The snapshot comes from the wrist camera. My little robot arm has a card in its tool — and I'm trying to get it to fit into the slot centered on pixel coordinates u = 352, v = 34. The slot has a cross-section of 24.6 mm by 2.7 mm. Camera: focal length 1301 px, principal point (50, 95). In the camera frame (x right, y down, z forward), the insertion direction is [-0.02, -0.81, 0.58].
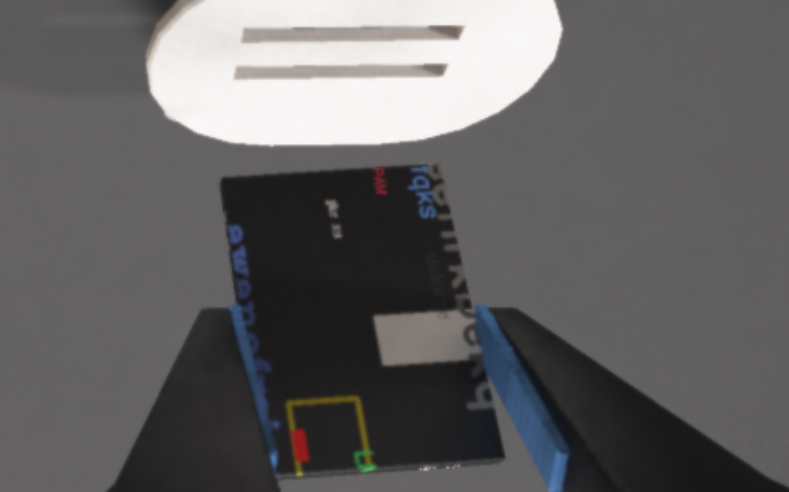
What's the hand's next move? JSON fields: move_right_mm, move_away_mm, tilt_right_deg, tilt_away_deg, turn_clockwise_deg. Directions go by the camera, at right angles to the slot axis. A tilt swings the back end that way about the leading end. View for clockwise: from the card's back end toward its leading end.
{"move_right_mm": 5.3, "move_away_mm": -6.5, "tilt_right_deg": 0, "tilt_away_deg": -10, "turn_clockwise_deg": 1}
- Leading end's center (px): (328, 172)
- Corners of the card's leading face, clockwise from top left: (221, 176), (439, 161), (434, 169), (219, 183)
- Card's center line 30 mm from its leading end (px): (379, 450)
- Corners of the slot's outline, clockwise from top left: (243, 28), (465, 25), (459, 40), (240, 43)
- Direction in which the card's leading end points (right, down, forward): [-0.07, -0.89, 0.44]
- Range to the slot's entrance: 14.8 cm
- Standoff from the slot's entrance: 13.2 mm
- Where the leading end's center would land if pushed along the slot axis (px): (311, 76)
